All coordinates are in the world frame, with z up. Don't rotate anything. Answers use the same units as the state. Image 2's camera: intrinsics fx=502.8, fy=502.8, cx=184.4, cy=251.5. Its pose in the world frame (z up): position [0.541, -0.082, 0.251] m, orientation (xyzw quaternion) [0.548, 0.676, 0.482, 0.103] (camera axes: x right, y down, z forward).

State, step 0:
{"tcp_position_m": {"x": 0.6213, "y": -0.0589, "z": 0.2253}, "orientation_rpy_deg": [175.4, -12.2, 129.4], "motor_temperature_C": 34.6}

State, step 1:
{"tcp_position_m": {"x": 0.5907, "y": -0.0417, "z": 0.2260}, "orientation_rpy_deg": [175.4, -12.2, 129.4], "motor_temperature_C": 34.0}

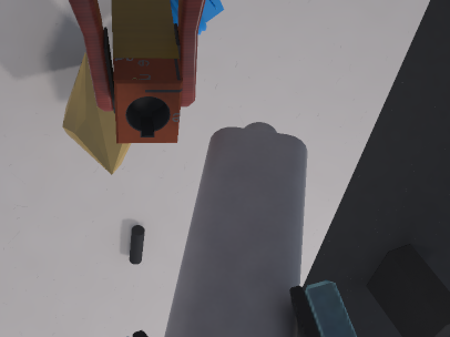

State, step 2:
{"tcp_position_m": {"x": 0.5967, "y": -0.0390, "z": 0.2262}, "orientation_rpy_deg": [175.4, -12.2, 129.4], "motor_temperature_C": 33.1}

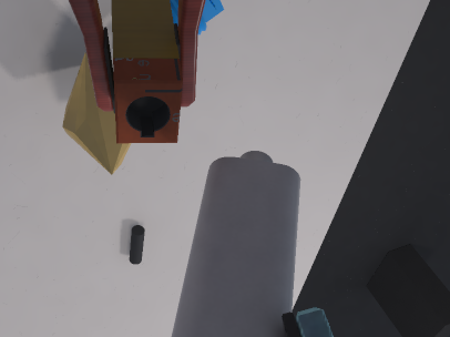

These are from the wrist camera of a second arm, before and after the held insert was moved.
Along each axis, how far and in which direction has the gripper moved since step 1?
{"x": 0.0060, "y": 0.0027, "z": 0.0002}
